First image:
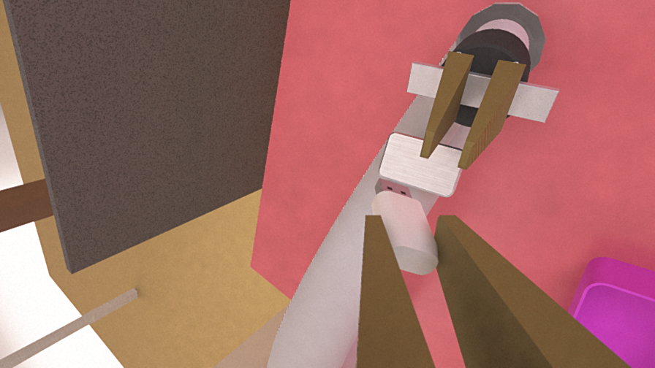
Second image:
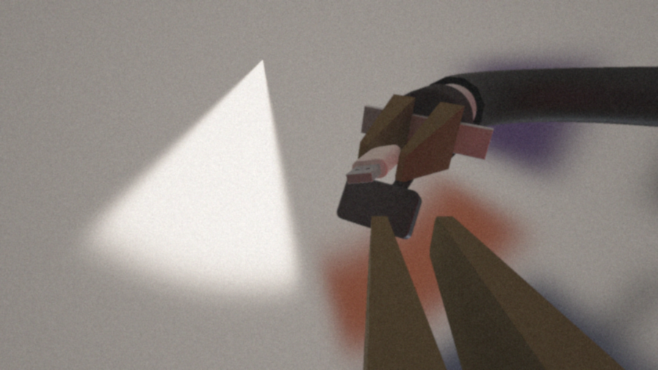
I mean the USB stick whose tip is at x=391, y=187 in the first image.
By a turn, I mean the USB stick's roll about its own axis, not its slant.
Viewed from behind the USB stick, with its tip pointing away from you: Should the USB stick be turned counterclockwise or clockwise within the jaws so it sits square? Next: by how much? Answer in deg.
counterclockwise, 20 degrees
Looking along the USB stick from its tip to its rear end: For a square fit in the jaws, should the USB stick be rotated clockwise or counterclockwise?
clockwise
